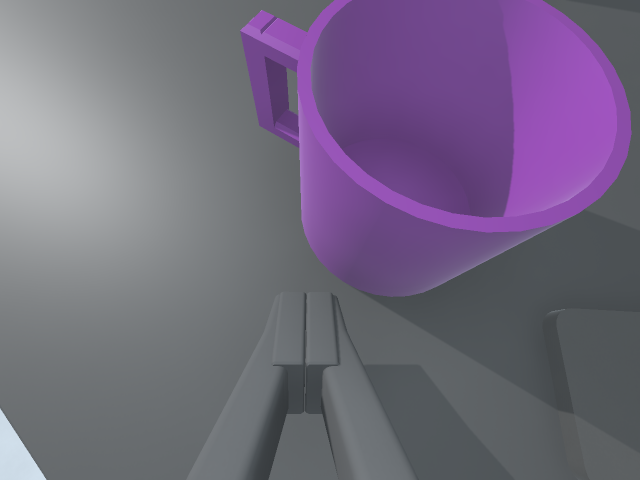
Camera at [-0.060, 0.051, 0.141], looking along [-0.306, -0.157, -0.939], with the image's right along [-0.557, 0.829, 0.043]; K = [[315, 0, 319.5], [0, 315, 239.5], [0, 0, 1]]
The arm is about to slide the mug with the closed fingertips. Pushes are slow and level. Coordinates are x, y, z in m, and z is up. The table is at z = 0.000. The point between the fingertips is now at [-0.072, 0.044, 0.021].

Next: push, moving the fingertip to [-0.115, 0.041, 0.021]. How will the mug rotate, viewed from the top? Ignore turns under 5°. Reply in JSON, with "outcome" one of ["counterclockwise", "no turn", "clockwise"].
{"outcome": "no turn"}

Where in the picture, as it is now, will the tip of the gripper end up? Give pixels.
[360, 225]

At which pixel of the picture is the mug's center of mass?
[395, 167]

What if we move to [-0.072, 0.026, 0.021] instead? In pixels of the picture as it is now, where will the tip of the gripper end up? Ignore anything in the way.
[268, 289]
